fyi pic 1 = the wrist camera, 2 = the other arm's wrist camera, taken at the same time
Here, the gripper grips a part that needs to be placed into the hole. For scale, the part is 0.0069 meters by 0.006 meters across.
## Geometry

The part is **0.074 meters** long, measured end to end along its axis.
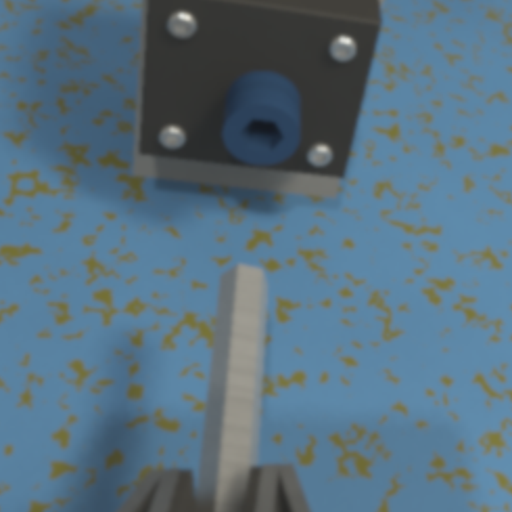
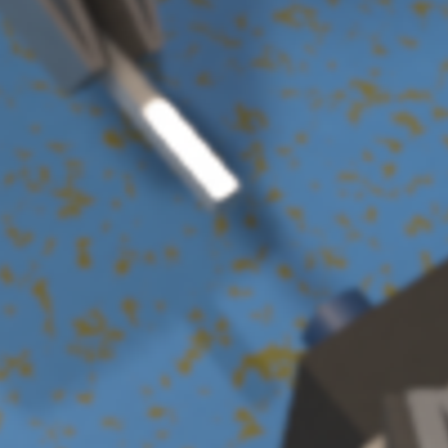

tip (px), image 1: [244, 277]
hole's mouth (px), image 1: [261, 135]
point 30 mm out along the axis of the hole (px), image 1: [254, 270]
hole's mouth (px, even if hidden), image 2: [331, 316]
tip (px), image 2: [229, 202]
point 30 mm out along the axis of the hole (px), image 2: [218, 184]
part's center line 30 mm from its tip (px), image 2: [130, 86]
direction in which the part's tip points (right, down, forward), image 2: [0.60, 0.59, -0.55]
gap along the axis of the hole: 28.1 mm
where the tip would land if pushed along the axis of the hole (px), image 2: [334, 324]
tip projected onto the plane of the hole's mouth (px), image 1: [252, 151]
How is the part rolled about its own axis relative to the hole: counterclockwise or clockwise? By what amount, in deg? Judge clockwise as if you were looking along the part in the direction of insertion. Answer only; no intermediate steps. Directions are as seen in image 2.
clockwise, 9°
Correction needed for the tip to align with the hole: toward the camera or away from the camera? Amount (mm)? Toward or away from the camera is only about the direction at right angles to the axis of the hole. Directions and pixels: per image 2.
toward, 3.7 mm
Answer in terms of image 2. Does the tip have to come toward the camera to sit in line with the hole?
yes
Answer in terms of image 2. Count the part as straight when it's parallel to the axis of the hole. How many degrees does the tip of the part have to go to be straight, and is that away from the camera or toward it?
2°, away from the camera
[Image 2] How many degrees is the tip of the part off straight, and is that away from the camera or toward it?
2°, toward the camera
